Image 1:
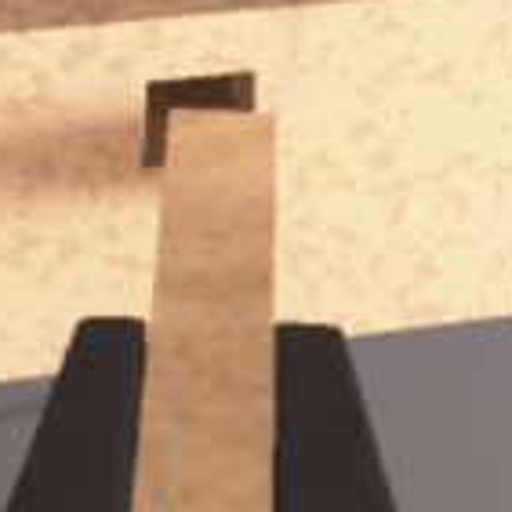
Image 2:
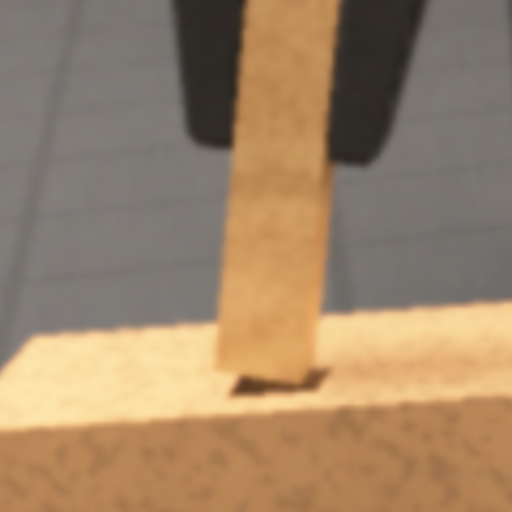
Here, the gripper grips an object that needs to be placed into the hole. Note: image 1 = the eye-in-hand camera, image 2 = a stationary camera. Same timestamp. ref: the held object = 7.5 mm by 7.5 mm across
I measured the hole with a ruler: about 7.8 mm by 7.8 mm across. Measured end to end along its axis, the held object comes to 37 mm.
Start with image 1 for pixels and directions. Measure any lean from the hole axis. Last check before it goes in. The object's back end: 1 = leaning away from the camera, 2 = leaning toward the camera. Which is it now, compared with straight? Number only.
2
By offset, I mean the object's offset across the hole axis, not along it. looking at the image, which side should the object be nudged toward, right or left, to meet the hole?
left
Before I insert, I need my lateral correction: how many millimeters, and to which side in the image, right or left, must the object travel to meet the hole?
0.9 mm, left
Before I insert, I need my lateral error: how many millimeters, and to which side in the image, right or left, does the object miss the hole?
0.9 mm, right
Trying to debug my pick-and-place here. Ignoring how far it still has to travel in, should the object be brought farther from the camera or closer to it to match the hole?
Closer
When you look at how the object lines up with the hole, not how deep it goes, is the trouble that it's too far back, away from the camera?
Yes
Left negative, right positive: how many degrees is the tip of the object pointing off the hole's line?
12°
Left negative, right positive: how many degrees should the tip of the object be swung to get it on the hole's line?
-12°
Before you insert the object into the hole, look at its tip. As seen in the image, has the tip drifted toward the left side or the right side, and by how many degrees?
The right side, 12 degrees
